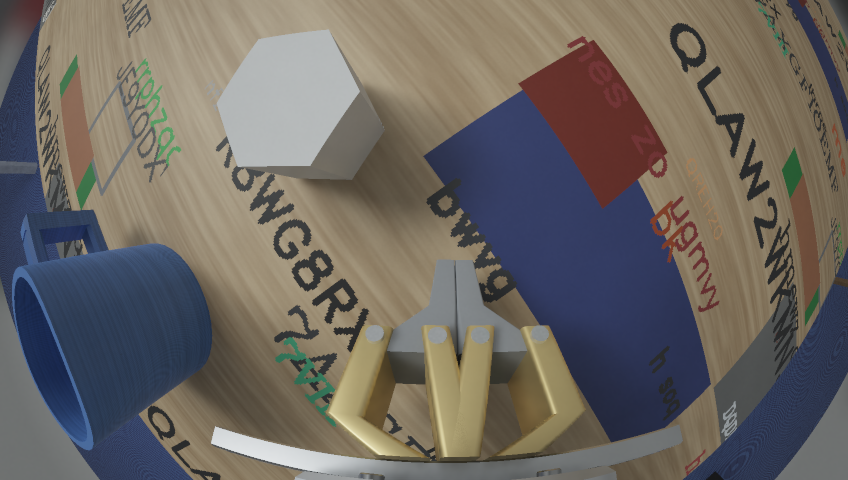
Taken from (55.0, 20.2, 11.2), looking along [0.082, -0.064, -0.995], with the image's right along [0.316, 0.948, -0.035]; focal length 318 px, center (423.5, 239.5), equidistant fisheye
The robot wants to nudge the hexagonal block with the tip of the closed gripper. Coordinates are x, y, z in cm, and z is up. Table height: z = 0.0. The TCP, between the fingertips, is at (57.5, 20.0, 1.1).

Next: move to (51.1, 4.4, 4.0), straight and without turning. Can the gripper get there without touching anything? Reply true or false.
false

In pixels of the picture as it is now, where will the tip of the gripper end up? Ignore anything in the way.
(70, 251)

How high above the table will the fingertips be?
4.0 cm
